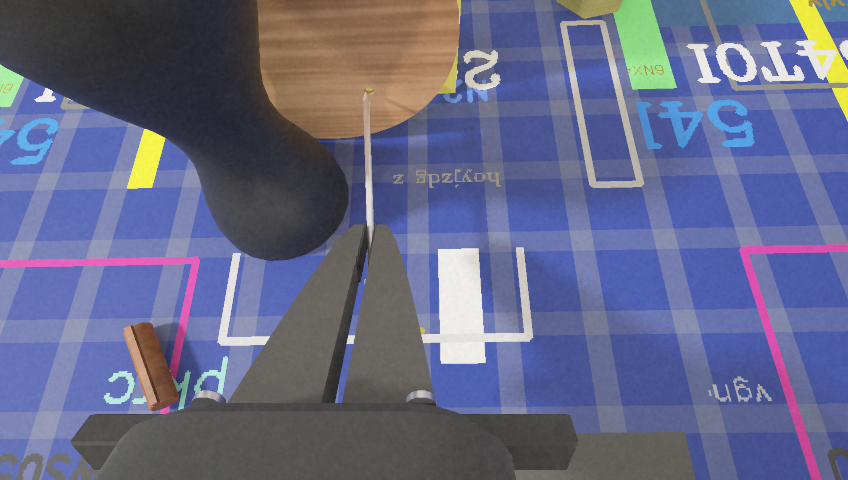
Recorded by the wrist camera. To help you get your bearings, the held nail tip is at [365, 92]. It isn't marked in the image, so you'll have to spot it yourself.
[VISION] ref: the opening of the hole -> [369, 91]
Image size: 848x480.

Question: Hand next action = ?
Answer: Tilt the held nail's back end 4° to the left, pivoting on its tip. Shift the held nail 1.2 mm to the right. Then push it straight in.
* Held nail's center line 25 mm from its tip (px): [367, 146]
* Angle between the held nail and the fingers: 34°
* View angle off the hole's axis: 49°
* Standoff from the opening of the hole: 1.1 mm
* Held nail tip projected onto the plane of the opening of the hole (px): [366, 89]
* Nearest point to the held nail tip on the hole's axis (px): [368, 93]
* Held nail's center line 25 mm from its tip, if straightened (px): [362, 146]
